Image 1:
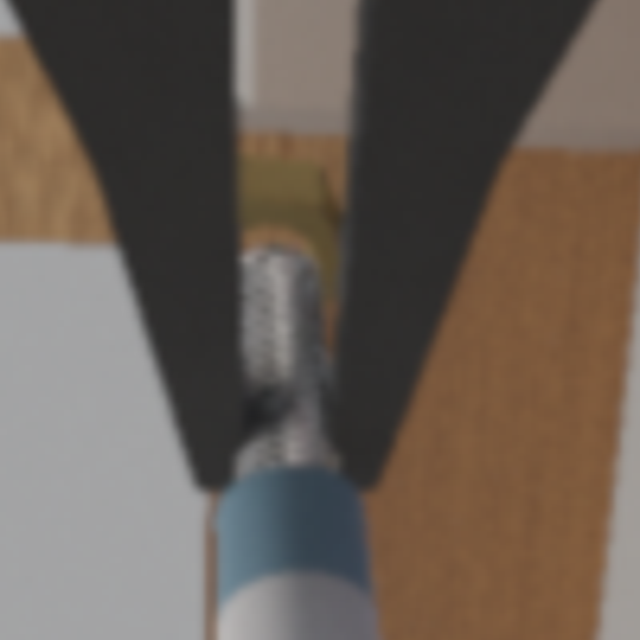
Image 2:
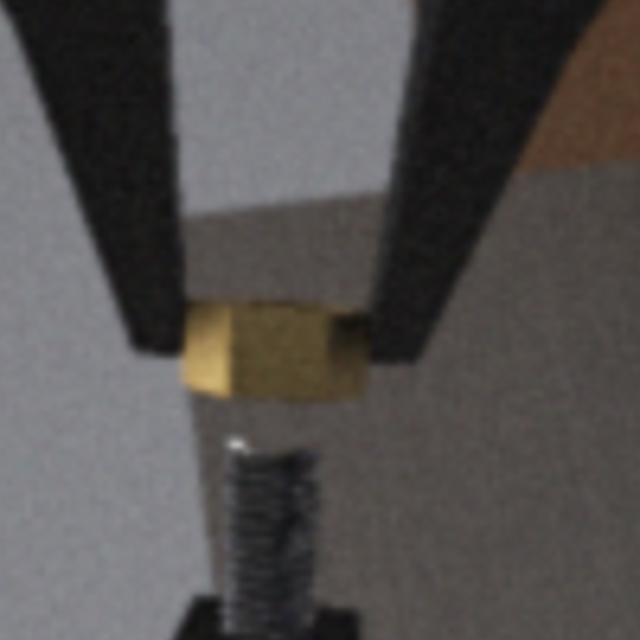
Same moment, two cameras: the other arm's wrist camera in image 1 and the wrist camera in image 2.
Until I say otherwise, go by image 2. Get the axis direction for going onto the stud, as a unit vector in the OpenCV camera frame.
[-0.03, 0.95, 0.32]

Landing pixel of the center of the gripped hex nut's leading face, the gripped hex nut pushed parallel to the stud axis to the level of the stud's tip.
[271, 434]

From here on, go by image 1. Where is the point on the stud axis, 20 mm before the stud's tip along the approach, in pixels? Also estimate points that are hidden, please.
[268, 187]

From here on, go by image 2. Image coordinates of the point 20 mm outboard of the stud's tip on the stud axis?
[279, 266]

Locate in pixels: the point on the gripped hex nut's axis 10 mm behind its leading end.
[279, 306]

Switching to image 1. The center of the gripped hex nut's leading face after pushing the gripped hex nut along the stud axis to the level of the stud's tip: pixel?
[271, 295]

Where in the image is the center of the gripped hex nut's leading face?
[269, 269]

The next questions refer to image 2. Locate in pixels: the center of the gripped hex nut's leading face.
[273, 391]

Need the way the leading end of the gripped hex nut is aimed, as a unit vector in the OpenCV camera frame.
[-0.07, 0.96, 0.28]

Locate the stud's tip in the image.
[274, 437]

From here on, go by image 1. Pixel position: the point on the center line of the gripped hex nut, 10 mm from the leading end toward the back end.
[268, 225]

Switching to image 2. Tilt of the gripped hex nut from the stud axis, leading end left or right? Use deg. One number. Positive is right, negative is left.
-2

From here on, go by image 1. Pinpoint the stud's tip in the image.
[275, 281]
